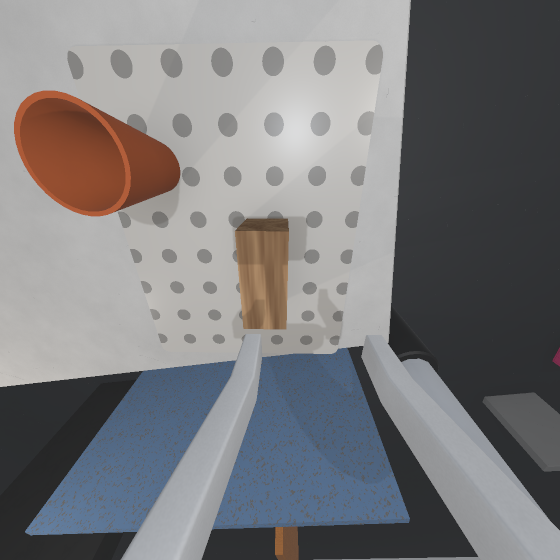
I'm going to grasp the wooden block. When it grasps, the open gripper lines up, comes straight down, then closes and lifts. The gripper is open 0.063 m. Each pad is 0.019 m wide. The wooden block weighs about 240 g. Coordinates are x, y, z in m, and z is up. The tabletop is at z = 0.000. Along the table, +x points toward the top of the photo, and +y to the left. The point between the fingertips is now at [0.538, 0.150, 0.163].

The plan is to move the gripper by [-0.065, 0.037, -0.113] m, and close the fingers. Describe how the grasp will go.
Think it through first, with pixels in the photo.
Open fingertips: [243, 319] and [293, 319]
Their height above the table: 0.050 m
Way in: clear.
The fingers overlap it by 0.018 m from their tips.
Width at the pads: 0.050 m
Once gripped, the pads press on it head-on.
Weight: about 240 g
Center of mass: [266, 272], 0.055 m horizontally from the middle of where it's gripped
The pads can hold that.
Answer: It's held firmly, and lifts cleanly.

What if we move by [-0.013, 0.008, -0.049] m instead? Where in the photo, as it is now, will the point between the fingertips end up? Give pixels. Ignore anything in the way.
[295, 316]

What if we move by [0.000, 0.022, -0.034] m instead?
[278, 313]

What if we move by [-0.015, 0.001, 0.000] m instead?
[309, 363]

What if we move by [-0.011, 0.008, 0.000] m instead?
[299, 359]

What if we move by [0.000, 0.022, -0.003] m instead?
[276, 341]

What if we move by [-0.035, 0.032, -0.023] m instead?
[265, 358]

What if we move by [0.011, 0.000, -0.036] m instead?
[307, 299]

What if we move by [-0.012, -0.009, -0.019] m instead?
[320, 340]
